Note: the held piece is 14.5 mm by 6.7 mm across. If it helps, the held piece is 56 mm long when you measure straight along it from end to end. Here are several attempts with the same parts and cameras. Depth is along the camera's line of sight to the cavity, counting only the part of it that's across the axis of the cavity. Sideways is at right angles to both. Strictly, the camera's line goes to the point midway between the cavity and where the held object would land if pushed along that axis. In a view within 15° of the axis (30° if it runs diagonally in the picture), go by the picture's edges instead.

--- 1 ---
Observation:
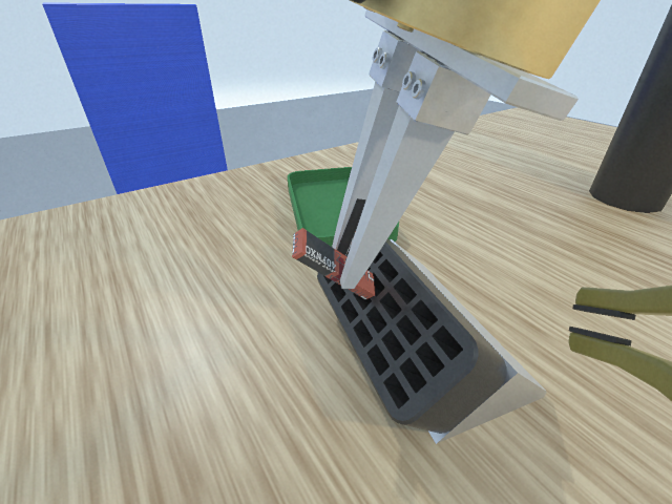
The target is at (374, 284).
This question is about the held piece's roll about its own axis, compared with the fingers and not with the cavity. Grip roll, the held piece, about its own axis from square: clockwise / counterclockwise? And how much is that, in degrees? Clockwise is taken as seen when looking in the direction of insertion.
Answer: 16° clockwise
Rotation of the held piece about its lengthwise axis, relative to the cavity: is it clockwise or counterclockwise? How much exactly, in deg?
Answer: 27° clockwise
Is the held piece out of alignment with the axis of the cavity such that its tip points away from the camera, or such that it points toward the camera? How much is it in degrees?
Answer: 0°
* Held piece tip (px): (369, 286)

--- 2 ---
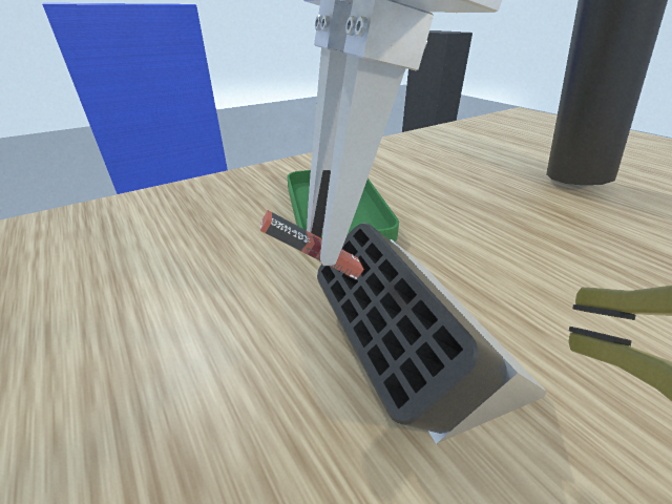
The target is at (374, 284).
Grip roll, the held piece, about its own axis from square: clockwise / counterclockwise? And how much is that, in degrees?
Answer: 1° counterclockwise
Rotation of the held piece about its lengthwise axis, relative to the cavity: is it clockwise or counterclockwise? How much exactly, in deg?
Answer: 0°
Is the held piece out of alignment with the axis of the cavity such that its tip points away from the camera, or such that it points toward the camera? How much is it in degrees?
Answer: 17° toward
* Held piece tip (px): (357, 268)

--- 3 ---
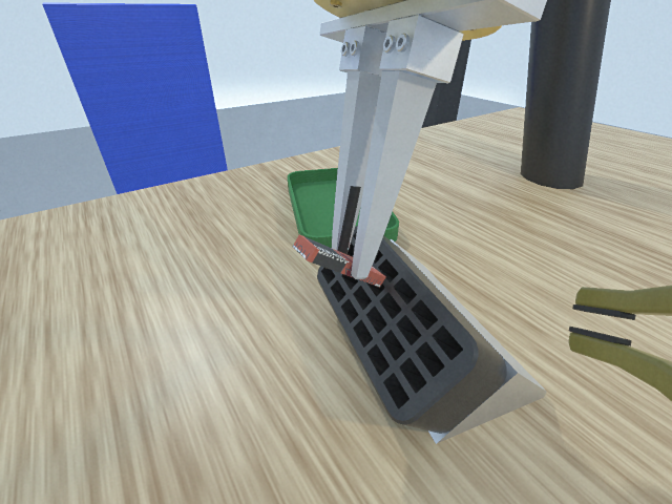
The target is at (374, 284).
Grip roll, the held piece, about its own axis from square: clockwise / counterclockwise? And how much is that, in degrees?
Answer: 1° clockwise
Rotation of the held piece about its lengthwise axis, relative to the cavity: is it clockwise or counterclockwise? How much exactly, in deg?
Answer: 10° counterclockwise
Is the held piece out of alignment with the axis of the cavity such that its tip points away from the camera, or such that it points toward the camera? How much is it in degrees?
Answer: 8° away
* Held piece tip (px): (374, 275)

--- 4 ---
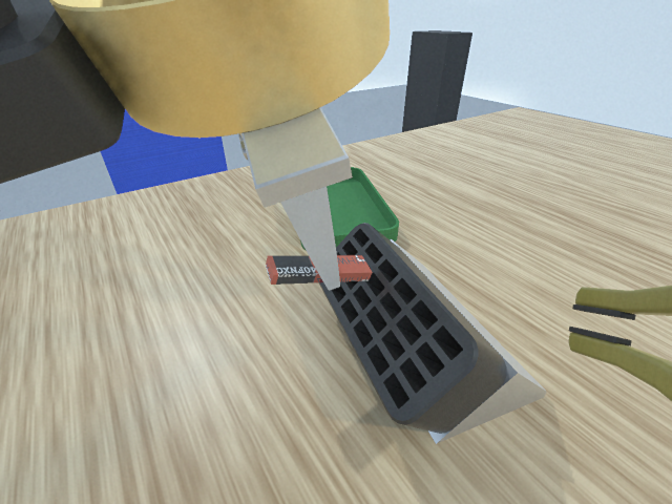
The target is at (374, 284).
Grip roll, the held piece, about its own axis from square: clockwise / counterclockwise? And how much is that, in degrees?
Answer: 8° counterclockwise
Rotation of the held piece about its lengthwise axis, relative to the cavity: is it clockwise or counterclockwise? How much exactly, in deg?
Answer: 7° clockwise
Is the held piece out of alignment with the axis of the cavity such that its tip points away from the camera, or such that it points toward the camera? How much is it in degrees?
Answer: 7° toward
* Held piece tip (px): (365, 268)

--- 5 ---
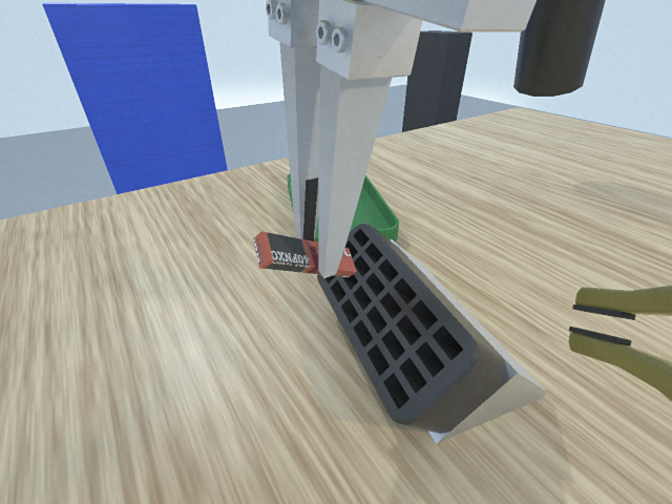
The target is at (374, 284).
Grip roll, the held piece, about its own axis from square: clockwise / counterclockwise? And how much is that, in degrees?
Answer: 23° clockwise
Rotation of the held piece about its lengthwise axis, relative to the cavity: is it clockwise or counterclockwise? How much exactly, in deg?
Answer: 23° clockwise
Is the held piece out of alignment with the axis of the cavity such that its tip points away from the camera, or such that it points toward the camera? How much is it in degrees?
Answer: 11° away
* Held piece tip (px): (348, 262)

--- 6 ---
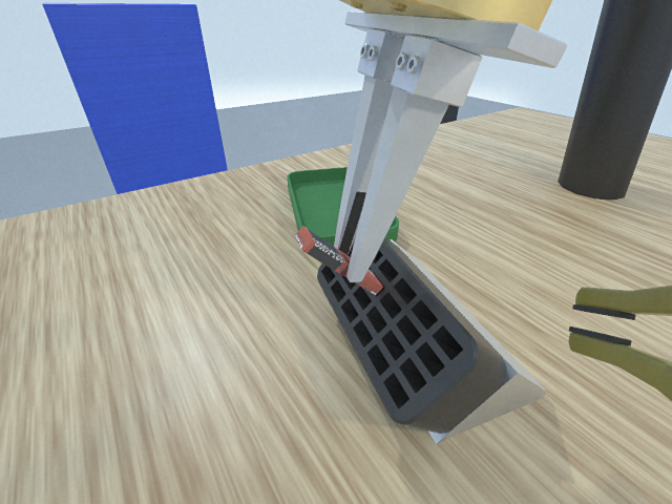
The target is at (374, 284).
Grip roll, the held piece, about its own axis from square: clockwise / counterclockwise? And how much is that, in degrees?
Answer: 2° counterclockwise
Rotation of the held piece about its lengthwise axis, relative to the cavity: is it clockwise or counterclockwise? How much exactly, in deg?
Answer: 0°
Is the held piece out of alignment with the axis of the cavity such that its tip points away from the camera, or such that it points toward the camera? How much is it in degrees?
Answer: 0°
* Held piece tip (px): (373, 283)

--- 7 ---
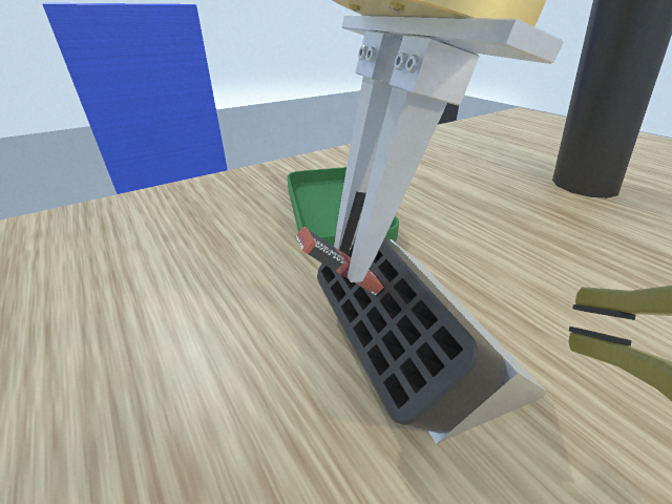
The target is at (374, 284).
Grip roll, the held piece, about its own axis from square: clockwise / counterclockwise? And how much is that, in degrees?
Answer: 0°
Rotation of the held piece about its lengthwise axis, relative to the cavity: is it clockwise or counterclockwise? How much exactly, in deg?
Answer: 0°
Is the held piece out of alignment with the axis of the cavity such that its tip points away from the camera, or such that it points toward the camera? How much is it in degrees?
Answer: 0°
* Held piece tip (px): (374, 283)

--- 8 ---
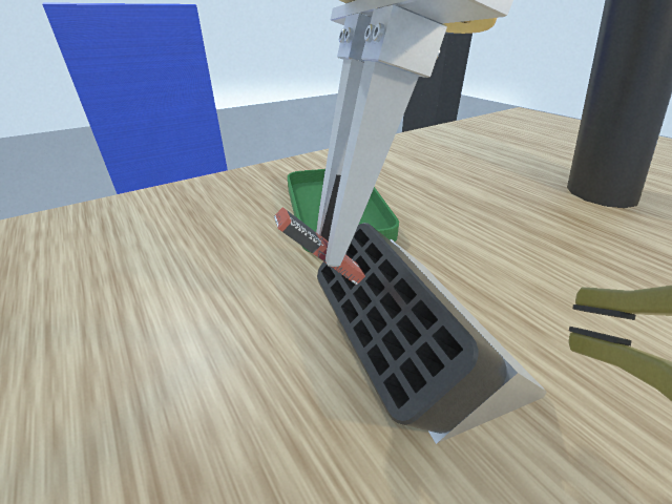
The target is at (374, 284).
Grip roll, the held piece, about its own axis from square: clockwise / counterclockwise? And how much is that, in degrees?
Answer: 0°
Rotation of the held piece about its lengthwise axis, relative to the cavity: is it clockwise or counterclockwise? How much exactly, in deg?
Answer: 0°
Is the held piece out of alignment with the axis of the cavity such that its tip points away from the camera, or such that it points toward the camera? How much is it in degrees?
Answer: 5° toward
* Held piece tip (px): (356, 273)
